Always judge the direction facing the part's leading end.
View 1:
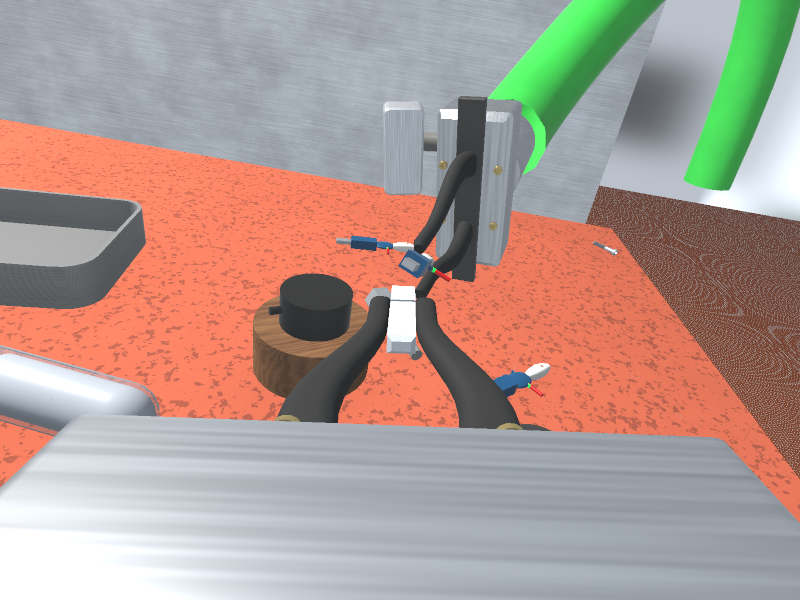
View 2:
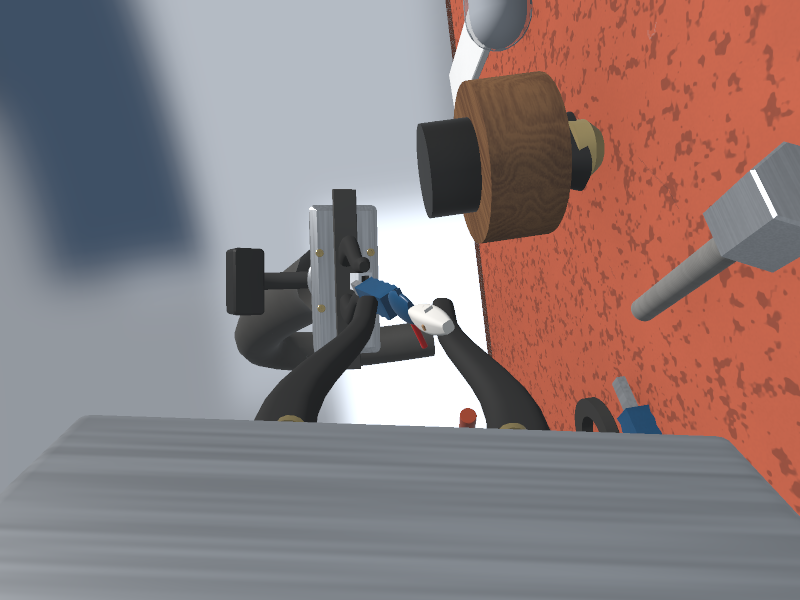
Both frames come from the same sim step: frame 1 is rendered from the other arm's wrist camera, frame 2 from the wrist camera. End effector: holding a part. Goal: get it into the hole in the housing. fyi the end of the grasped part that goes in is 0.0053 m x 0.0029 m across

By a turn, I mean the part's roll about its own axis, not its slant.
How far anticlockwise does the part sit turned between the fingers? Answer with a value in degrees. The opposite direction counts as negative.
-29
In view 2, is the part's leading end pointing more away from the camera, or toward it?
Away
